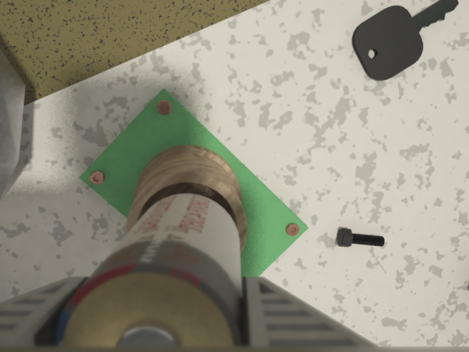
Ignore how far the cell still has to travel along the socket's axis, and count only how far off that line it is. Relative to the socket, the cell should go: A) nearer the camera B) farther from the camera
A
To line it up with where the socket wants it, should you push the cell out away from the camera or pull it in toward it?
Pull in
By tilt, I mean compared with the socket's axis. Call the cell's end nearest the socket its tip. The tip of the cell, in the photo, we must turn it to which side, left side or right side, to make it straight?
left
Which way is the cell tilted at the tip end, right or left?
Right
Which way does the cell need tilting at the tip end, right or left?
Left
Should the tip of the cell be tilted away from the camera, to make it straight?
No
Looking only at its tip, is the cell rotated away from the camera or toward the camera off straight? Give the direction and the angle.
Away from the camera, 4°
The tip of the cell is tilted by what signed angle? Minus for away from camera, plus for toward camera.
-4°
